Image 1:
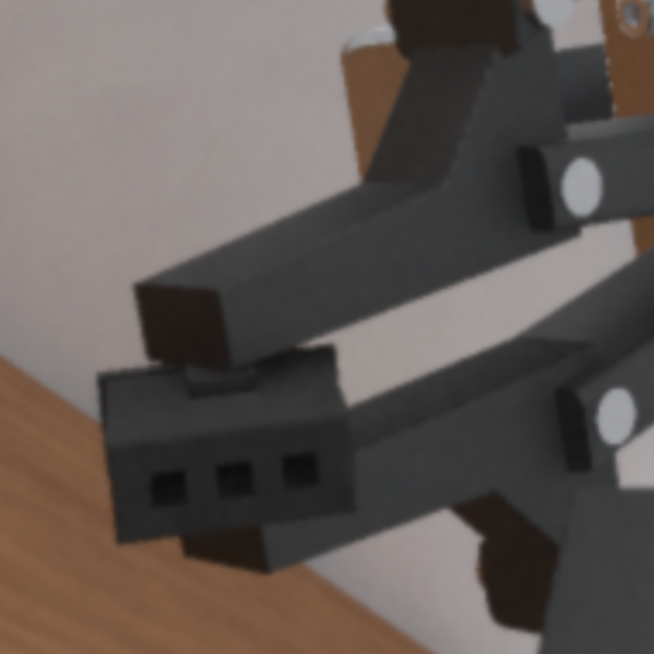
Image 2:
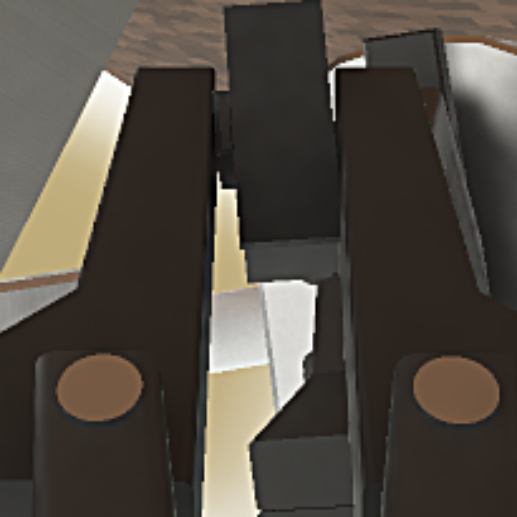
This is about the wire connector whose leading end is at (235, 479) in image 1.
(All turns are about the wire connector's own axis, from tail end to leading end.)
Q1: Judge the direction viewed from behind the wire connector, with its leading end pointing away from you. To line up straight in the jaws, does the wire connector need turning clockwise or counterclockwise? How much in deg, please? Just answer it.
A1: clockwise, 4 degrees

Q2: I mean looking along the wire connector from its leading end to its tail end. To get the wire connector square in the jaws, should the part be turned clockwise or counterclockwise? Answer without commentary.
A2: counterclockwise
